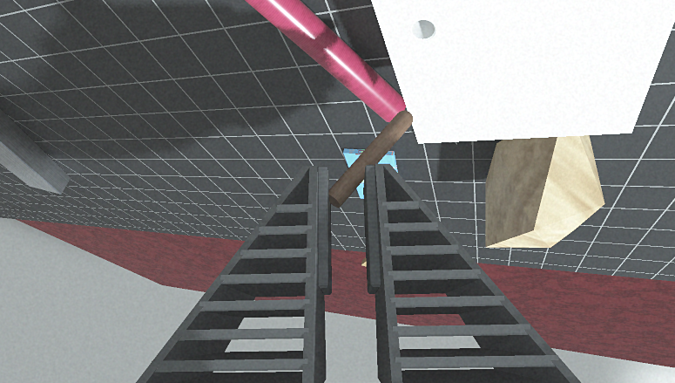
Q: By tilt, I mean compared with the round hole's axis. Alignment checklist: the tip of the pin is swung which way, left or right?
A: right
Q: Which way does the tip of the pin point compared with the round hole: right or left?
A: Right
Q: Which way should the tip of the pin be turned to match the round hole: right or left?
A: Left
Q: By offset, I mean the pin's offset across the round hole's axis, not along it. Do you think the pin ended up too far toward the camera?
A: No
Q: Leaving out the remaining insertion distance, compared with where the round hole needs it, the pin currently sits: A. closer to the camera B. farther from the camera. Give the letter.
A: B
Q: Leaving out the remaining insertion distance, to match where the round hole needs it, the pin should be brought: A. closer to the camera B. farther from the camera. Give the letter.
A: A
